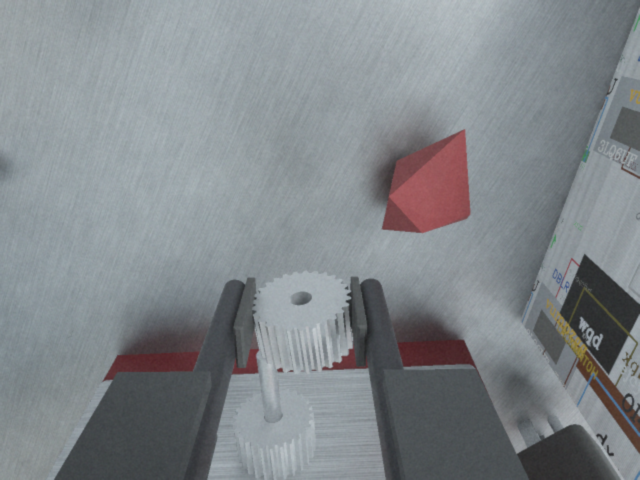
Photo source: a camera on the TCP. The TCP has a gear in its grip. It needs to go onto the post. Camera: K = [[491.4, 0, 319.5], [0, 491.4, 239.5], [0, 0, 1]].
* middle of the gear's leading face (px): [307, 339]
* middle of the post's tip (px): [265, 354]
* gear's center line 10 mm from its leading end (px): [302, 307]
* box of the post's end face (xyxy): [256, 348, 275, 360]
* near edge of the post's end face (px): [266, 360]
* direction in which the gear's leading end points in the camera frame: [0.11, 0.87, 0.48]
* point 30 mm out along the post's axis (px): [254, 258]
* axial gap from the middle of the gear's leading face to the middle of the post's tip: 11 mm
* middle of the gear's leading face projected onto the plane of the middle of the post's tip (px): [309, 374]
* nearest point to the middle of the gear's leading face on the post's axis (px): [261, 320]
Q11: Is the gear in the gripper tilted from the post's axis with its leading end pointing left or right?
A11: right
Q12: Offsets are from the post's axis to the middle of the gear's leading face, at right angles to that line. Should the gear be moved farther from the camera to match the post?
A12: Yes
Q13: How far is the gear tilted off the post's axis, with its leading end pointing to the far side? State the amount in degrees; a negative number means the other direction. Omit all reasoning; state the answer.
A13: 3
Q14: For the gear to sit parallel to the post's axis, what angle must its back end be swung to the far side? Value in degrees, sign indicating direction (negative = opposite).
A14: 3
